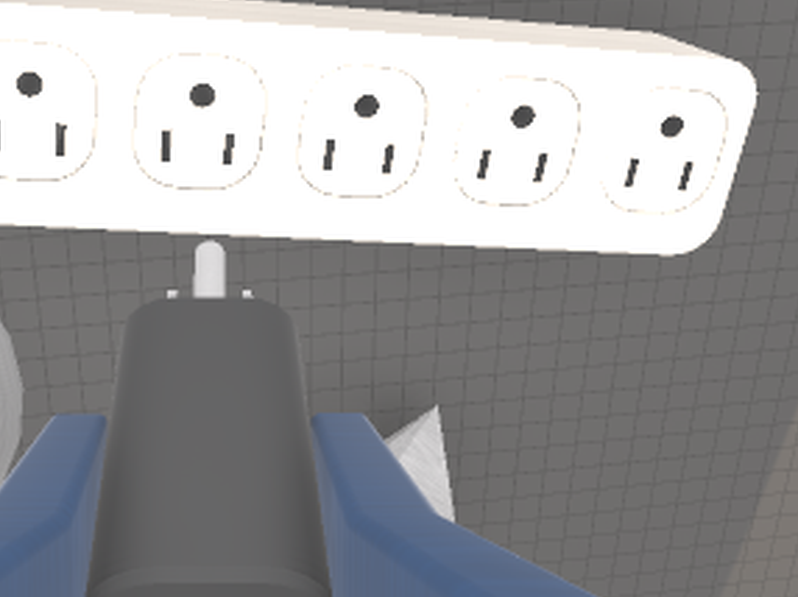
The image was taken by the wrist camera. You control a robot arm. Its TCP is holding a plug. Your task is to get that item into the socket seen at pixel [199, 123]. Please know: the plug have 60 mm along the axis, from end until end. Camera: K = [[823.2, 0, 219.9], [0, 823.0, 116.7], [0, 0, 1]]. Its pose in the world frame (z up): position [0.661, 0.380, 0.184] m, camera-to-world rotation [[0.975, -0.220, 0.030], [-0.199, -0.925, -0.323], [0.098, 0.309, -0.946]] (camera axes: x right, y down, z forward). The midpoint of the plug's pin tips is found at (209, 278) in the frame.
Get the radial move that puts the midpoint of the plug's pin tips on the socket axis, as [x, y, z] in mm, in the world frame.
[4.2, 16.3, 0.0]
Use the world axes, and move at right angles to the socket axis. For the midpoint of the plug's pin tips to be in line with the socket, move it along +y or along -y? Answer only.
+y
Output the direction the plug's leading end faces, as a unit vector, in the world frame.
[0.12, 0.16, -0.98]
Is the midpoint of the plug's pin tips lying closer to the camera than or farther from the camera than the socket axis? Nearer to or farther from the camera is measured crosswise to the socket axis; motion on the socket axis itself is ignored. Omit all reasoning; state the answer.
Farther
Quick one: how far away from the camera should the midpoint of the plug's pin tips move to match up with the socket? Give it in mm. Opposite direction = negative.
-16.4
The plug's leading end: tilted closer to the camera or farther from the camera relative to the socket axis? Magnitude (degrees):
Closer, 9°
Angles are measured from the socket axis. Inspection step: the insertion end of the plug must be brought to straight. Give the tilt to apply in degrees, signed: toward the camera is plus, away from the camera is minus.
-9°
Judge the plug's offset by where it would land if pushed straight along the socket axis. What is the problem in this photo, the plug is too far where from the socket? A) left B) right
A
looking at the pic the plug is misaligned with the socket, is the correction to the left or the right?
to the right
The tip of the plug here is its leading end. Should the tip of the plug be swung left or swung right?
It should be swung left.
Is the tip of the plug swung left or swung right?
It's swung right.
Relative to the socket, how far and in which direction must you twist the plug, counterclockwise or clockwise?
Twist it 6° clockwise.
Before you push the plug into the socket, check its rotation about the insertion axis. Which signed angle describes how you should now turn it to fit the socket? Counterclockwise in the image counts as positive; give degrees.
-6°
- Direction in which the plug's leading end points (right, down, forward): [-0.01, -0.48, 0.88]
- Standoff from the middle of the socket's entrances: 32.4 mm
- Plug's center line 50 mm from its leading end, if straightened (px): (248, 500)
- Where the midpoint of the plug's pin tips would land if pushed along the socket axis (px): (196, 201)
